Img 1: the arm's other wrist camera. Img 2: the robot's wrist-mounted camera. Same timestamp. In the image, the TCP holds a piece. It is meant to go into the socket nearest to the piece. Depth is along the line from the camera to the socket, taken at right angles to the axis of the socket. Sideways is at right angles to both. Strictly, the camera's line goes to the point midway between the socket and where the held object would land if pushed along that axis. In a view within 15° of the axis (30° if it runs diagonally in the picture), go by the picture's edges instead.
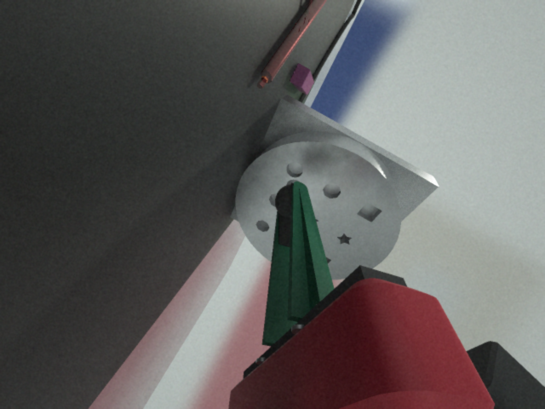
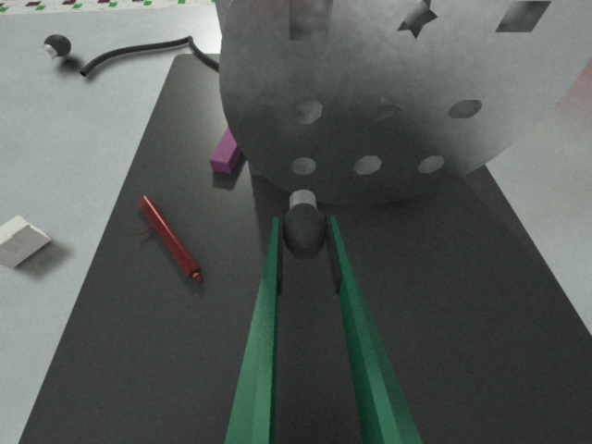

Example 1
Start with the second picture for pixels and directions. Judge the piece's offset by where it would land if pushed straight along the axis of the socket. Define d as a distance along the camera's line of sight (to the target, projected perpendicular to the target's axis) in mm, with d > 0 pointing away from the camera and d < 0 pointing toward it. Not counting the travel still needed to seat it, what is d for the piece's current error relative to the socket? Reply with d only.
-6.4
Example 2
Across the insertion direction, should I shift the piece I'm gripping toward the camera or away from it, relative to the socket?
I should shift it away from the camera.
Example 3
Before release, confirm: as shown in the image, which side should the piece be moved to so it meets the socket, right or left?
Right
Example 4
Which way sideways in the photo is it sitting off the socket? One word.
left
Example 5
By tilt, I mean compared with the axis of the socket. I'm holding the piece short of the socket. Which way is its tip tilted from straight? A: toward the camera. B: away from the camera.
B
